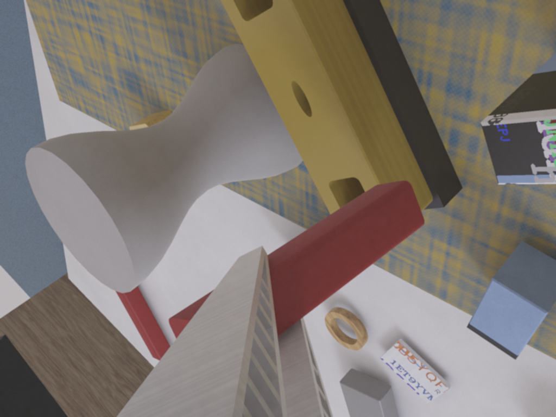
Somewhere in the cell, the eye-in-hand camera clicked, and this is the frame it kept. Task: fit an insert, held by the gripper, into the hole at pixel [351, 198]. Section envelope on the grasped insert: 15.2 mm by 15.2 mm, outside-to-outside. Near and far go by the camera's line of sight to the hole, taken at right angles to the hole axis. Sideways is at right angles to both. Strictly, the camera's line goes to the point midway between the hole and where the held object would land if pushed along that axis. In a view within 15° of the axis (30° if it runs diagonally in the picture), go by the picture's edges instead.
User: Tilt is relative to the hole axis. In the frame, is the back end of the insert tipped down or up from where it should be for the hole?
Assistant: up
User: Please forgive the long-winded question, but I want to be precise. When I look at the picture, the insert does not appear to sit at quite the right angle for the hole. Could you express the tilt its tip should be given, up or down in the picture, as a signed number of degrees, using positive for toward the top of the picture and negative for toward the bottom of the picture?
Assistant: +6°
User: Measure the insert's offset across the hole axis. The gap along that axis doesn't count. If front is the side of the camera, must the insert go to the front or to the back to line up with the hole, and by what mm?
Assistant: To the back, 25 mm.
